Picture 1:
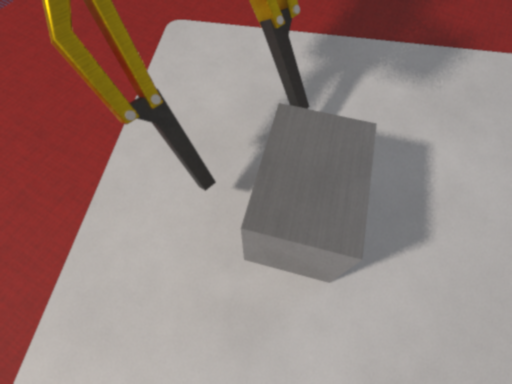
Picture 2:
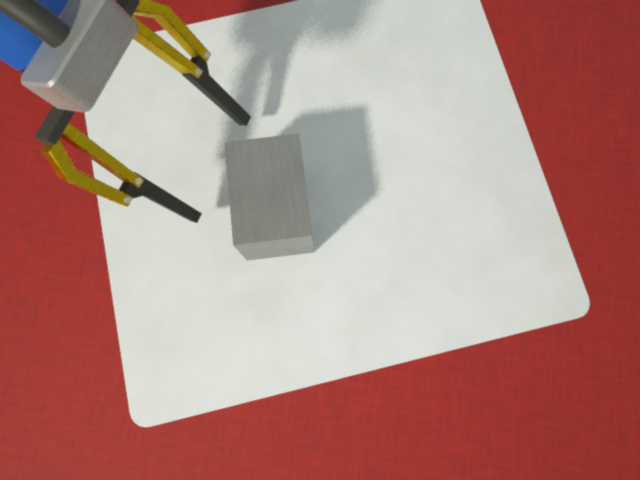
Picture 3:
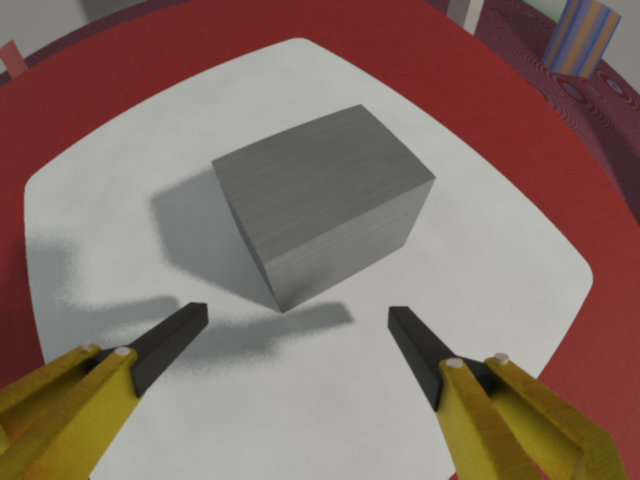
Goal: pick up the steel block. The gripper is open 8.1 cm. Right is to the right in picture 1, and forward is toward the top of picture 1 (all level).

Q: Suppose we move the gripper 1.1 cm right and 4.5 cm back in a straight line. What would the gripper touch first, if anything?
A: The steel block
